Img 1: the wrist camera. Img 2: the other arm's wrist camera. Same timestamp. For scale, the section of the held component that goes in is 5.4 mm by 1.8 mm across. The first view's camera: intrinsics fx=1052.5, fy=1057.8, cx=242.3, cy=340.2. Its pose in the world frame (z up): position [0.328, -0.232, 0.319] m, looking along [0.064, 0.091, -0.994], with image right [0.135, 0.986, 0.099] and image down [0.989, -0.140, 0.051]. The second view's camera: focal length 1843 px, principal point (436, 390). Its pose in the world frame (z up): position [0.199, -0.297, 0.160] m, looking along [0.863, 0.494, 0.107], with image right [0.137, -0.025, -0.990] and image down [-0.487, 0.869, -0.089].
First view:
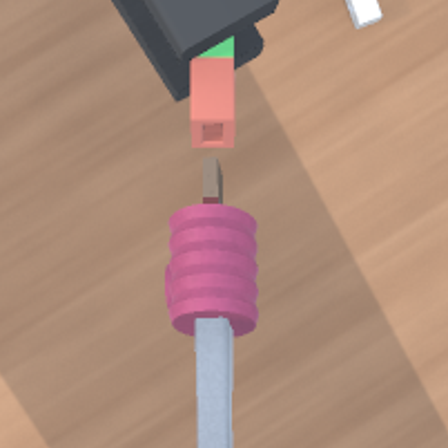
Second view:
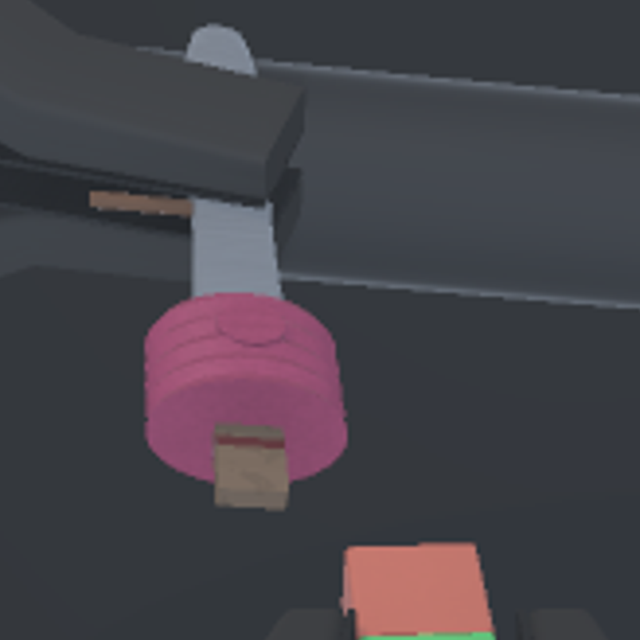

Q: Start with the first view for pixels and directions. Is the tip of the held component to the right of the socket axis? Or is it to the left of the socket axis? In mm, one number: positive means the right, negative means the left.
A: -0.1
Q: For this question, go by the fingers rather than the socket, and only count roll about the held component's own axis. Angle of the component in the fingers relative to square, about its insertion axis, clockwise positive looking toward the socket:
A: -6.5°
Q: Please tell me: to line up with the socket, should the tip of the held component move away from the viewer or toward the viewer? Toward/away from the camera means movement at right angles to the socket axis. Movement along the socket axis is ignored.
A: away
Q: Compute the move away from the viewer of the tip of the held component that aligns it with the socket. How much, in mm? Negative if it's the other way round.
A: 10.9
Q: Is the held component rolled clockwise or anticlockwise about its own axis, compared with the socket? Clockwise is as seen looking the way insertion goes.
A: anticlockwise
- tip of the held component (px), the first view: (212, 165)
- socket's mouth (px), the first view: (212, 134)
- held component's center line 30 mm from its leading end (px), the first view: (214, 406)
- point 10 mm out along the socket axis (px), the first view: (213, 204)
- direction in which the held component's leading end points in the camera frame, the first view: [-0.01, -0.98, 0.21]
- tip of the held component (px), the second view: (252, 498)
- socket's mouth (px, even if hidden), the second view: (408, 575)
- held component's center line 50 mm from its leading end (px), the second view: (227, 160)
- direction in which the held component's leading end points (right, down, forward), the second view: [0.13, 0.61, -0.78]
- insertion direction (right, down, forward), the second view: [0.13, 0.61, -0.78]
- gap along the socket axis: 8.8 mm
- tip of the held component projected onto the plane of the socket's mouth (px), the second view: (258, 579)
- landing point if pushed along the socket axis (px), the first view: (212, 98)
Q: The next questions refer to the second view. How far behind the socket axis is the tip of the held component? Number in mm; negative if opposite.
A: -1.5
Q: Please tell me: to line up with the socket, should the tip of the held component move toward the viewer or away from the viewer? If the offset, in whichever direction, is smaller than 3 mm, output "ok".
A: ok
